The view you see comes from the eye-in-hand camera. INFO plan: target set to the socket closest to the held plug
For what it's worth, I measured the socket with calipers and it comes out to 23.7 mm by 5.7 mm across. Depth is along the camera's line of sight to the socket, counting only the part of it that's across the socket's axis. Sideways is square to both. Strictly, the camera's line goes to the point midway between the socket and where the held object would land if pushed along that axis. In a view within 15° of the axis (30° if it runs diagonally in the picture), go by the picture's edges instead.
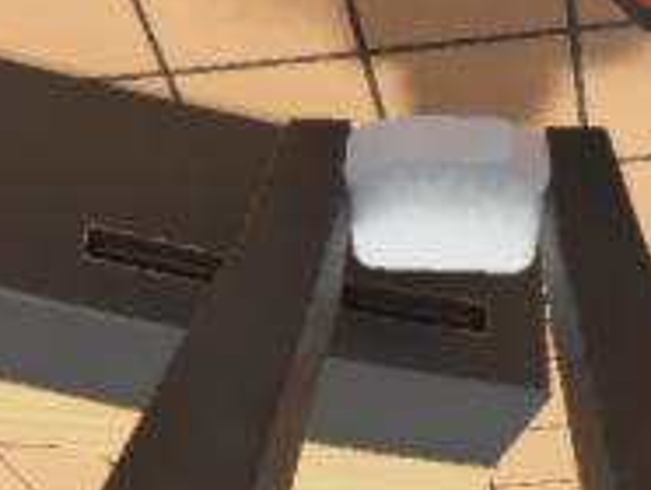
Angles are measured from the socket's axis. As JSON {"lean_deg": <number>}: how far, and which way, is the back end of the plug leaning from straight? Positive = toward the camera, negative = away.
{"lean_deg": 18}
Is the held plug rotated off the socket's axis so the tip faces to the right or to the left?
Right
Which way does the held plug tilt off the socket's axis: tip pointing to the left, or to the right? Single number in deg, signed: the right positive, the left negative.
10
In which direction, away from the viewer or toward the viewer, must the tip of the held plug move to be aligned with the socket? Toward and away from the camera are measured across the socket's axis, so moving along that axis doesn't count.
Toward
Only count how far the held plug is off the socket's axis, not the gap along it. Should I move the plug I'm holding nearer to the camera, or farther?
I should move it nearer.
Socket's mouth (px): [415, 307]
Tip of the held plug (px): [444, 257]
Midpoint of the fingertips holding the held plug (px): [447, 165]
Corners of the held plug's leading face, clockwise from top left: [368, 238], [521, 243], [521, 275], [365, 270]
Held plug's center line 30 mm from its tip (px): [447, 163]
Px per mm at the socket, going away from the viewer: 5.1
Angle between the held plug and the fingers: 61°
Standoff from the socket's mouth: 12 mm
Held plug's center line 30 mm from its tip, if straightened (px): [512, 132]
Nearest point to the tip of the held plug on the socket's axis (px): [438, 266]
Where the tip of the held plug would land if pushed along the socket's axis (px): [421, 298]
